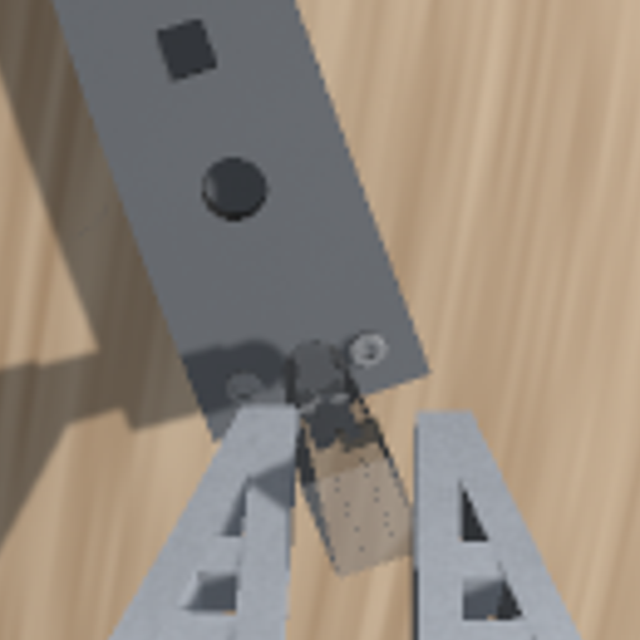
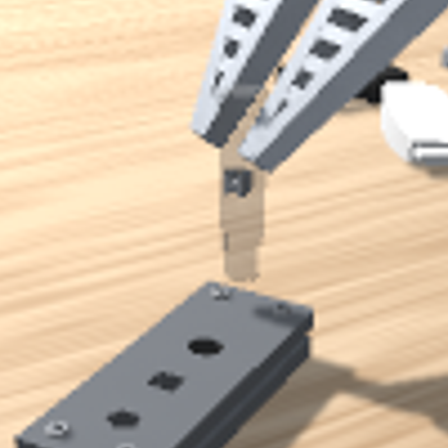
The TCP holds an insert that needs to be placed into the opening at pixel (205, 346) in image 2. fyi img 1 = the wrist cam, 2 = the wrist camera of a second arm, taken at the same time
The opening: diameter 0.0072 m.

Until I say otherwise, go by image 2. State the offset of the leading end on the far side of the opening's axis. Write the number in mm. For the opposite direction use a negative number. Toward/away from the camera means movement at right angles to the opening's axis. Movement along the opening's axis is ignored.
19
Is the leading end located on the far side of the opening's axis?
Yes
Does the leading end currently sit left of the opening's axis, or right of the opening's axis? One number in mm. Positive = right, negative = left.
6
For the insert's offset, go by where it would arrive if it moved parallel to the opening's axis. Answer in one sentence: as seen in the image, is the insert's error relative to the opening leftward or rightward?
Its error is rightward.
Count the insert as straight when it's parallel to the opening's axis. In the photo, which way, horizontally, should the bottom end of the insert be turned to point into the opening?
Left
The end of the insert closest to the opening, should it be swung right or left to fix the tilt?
It should be swung left.
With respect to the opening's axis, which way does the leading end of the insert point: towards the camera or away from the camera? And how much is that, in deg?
Towards, 3.1°
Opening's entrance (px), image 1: [234, 189]
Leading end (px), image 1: [314, 367]
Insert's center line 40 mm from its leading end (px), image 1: [364, 518]
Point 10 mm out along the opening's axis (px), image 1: [230, 207]
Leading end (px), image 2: [241, 276]
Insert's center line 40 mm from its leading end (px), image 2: [243, 90]
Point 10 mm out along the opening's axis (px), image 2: [207, 301]
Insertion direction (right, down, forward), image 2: [-0.04, 0.94, 0.34]
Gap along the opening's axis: 7 mm
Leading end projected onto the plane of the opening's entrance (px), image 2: [239, 305]
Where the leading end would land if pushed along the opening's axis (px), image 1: [313, 348]
